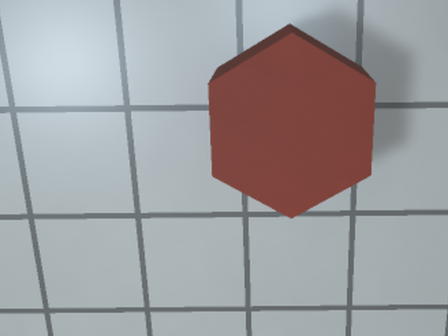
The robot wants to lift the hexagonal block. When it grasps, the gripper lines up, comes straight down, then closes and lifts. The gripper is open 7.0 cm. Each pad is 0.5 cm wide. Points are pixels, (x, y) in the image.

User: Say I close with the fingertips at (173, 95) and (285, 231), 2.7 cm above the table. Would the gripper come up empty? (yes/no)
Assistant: yes
